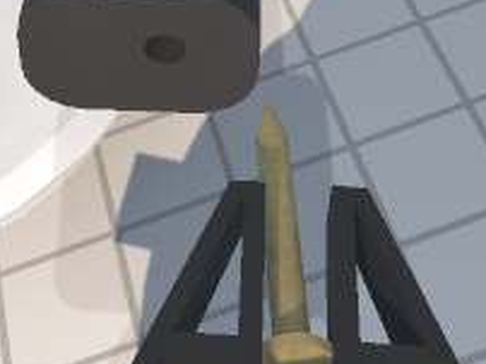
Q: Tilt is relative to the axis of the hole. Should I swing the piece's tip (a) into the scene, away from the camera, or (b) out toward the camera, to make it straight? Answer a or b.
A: b

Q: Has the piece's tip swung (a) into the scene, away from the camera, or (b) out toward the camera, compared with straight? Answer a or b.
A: a

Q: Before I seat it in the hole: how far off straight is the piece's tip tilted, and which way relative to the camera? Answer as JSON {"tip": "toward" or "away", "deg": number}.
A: {"tip": "away", "deg": 4}

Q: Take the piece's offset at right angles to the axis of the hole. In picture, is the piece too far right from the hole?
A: Yes

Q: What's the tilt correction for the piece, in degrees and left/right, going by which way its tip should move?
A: 4° right

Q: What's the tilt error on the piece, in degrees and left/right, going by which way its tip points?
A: 4° left

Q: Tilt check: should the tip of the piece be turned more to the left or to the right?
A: right
